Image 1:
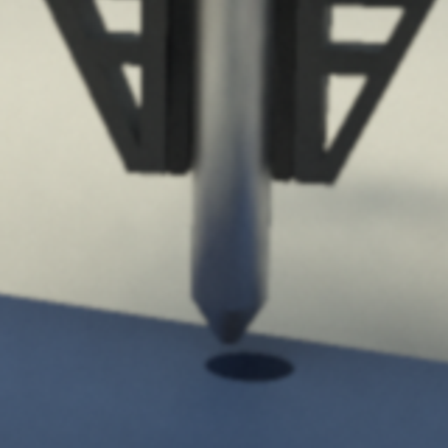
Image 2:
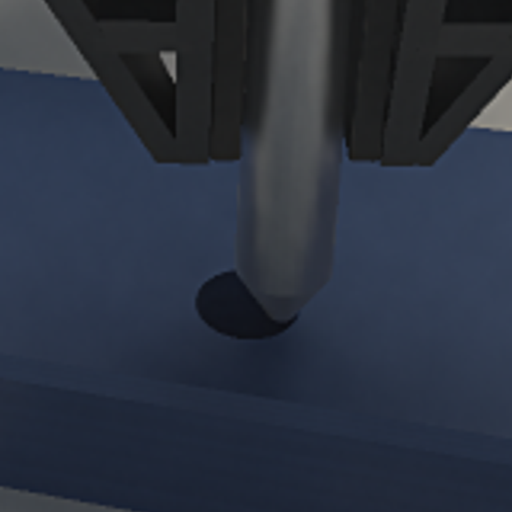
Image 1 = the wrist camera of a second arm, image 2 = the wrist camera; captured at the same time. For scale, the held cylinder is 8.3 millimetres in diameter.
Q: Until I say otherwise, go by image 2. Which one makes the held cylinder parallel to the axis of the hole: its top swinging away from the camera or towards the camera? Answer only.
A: Towards

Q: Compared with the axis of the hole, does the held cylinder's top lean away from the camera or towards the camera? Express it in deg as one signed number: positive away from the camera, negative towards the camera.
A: 4

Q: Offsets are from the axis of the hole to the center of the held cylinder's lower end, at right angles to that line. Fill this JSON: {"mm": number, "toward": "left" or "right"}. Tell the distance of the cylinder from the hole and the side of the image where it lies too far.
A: {"mm": 3, "toward": "right"}

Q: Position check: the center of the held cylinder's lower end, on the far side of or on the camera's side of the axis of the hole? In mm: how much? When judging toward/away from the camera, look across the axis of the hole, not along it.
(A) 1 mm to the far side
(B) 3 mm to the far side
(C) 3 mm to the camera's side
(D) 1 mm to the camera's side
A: C

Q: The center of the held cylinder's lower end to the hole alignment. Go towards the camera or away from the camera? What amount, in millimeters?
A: 3 mm away

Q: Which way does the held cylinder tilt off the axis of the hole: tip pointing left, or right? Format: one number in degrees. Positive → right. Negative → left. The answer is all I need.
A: 1

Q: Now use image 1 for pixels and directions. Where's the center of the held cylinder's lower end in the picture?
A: (228, 340)

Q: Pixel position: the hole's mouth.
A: (249, 366)

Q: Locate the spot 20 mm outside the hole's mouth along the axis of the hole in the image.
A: (255, 179)

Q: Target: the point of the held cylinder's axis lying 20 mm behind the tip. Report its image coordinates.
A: (232, 159)

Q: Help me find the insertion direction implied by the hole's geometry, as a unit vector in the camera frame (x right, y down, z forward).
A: [-0.01, 0.99, 0.16]

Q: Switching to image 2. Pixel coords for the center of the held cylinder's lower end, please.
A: (281, 313)

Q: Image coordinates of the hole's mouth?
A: (247, 303)

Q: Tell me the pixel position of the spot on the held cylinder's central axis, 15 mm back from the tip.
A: (289, 166)

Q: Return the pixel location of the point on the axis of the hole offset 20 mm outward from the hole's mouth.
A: (257, 117)

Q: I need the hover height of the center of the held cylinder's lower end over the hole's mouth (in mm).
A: 2

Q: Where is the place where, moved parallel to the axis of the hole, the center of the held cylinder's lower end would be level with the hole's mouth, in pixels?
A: (280, 327)

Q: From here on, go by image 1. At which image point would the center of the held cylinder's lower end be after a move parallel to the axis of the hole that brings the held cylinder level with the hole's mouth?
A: (227, 355)

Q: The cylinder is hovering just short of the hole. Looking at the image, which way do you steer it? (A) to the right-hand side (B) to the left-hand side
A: A
